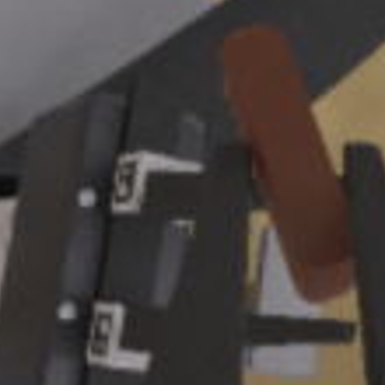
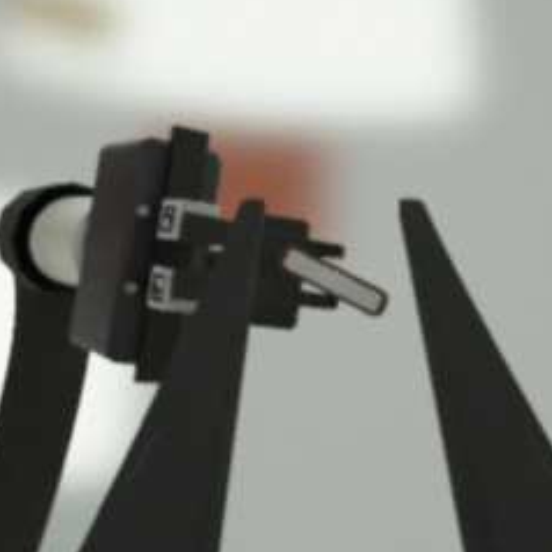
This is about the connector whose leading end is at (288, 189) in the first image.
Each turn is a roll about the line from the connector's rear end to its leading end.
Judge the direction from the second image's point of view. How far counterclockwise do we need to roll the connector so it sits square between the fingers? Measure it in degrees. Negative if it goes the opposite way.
+19
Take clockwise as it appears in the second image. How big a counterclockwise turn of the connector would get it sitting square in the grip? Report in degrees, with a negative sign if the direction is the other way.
+19
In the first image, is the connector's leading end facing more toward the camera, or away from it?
Away
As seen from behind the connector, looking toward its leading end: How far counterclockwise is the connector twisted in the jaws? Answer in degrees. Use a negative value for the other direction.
+19
